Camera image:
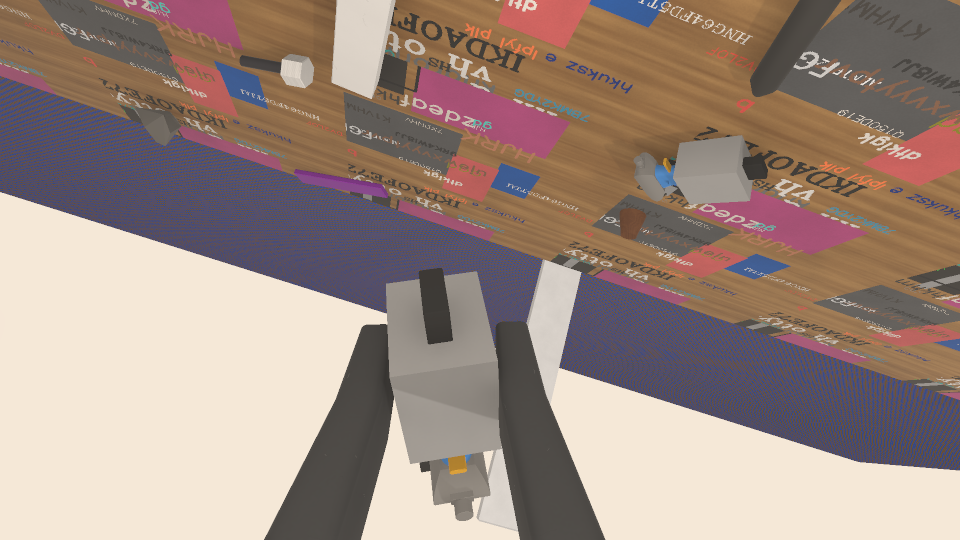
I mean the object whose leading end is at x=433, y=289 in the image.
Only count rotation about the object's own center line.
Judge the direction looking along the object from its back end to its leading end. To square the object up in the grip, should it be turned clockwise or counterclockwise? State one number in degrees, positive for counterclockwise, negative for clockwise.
7.6
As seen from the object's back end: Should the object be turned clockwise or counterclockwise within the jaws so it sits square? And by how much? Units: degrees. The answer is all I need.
7.6 degrees counterclockwise
